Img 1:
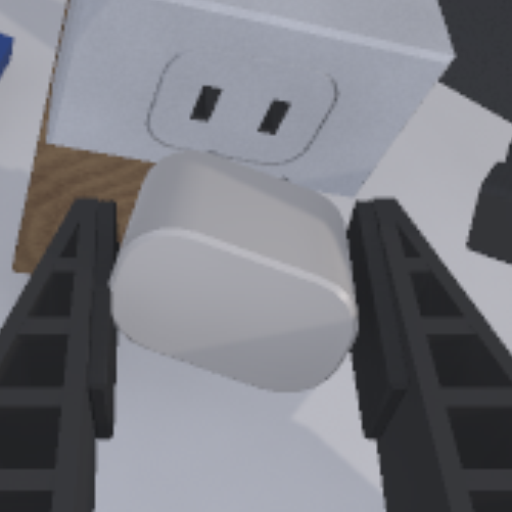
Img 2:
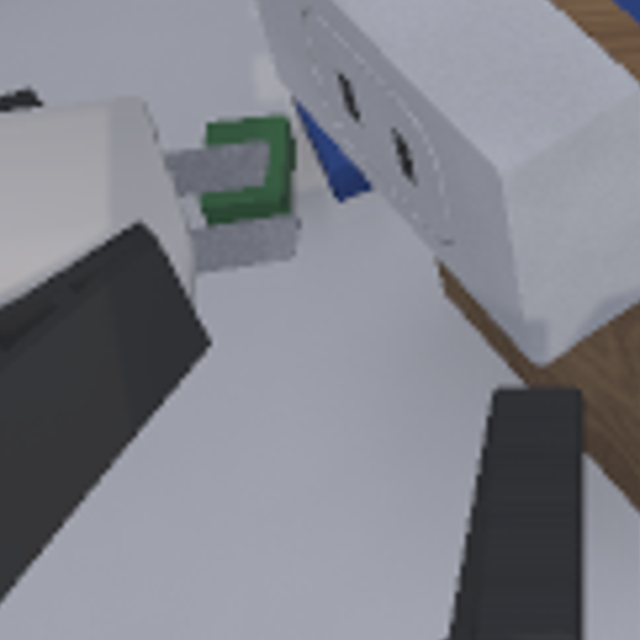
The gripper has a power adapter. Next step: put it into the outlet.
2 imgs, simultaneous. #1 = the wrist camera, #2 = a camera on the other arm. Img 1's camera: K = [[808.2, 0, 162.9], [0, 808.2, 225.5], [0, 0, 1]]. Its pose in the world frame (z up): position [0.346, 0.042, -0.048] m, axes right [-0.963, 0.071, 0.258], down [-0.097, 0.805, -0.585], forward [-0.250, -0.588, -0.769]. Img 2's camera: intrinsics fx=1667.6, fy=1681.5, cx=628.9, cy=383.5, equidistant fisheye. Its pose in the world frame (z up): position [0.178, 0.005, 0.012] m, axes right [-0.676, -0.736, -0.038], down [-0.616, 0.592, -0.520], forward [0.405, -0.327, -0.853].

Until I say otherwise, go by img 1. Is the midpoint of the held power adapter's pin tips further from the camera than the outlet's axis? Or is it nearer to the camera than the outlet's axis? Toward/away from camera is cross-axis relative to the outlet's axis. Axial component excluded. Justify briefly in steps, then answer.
Img 1: tip at (243, 179), outlet at (240, 110)
Img 2: tip at (281, 198), outlet at (376, 127)
Let g be the gap along the axis, d the offset away from img 1's camera, and s the offset to the right in img 1
s ≈ -0.4 mm
In img 1 it looks 11.4 mm out along the axis: 0.71 g + 0.71 d = 11.4
In img 2 it looks 1.3 mm across the axis (down is positive): 0.88 d + 0.47 s = 1.3
Solving: g = 14.4 mm, d = 1.7 mm
So: Further

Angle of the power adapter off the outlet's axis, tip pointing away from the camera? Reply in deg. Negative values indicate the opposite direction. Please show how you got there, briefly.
If it were straight, the power adapter would be seen about 50° from end-on
It's seen about 26° from end-on
Its back end leans 50 - 26 = 24° nearer to the camera, so its tip points further from the camera
So: 24

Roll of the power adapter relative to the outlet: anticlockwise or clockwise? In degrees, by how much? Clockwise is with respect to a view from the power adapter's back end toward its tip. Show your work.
Across its tip, its midline runs from (203, 165) to (282, 193)
Matched to the outlet, that would run from (202, 166) to (283, 192)
So it's rolled about 2° clockwise
So: Clockwise, 2°

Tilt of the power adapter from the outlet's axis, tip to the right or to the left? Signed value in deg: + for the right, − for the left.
4

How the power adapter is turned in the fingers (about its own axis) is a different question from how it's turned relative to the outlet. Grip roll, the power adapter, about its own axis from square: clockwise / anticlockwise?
Clockwise
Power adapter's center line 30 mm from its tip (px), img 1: (234, 276)
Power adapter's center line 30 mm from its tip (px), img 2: (40, 233)
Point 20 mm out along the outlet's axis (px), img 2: (239, 213)
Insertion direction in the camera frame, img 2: [0.78, -0.54, 0.30]
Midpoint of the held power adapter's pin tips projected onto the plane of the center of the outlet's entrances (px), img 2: (379, 137)
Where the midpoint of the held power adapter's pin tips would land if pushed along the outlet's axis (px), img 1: (238, 117)

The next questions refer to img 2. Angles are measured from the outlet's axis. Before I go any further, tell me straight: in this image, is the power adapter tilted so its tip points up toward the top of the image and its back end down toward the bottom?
No

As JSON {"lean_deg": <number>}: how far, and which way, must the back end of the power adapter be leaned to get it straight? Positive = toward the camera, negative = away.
{"lean_deg": -8}

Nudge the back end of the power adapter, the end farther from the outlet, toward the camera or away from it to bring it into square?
Away from it
